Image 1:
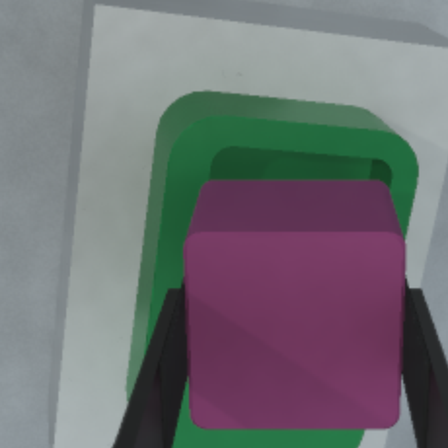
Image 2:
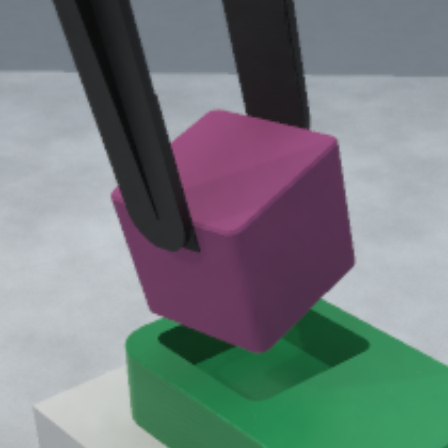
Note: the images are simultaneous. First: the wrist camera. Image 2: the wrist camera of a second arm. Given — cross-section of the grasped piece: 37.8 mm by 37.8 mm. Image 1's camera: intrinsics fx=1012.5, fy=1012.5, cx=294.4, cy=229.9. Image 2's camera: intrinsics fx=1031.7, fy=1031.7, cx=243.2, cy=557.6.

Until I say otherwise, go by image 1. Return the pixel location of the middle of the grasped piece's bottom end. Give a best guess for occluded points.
[294, 267]

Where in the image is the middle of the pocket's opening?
[292, 240]

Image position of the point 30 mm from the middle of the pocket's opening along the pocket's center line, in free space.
[329, 299]

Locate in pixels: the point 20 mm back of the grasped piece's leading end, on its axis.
[294, 307]

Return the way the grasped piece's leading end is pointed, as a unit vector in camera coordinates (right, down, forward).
[0.00, -0.33, 0.94]

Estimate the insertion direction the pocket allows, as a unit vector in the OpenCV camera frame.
[-0.24, -0.37, 0.90]

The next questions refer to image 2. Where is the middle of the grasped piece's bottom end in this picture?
[251, 286]

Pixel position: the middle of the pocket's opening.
[263, 341]

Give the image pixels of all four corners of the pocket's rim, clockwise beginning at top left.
[150, 337], [270, 286], [377, 345], [255, 405]

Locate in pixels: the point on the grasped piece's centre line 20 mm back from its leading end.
[234, 215]

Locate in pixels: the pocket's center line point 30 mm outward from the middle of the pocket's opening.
[264, 228]

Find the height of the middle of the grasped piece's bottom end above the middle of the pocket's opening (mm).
16.1

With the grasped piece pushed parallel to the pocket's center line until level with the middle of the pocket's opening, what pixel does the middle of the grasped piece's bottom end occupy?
[251, 345]

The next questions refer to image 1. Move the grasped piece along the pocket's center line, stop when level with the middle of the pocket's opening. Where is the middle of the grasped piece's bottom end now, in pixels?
[276, 238]

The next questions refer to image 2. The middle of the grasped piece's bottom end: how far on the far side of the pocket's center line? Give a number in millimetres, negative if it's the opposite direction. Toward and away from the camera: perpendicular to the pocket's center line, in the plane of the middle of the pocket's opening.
-2.0

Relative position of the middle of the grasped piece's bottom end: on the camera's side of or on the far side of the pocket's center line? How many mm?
2.0 mm to the camera's side

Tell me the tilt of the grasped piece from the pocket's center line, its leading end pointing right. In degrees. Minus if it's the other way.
11

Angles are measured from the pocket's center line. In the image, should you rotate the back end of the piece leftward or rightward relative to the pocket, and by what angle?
Rightward, 11°

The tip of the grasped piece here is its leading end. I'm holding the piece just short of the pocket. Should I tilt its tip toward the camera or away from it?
Toward the camera.

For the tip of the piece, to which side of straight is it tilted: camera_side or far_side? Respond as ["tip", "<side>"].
["tip", "far_side"]

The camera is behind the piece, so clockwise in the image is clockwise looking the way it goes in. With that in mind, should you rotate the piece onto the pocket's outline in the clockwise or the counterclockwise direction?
Rotate it in the clockwise direction.

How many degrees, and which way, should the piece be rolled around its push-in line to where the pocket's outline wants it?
9° clockwise.

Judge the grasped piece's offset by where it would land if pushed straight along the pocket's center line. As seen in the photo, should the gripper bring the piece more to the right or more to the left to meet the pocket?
It should bring it more to the right.

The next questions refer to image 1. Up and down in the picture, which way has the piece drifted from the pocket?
Up

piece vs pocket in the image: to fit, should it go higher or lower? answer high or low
low
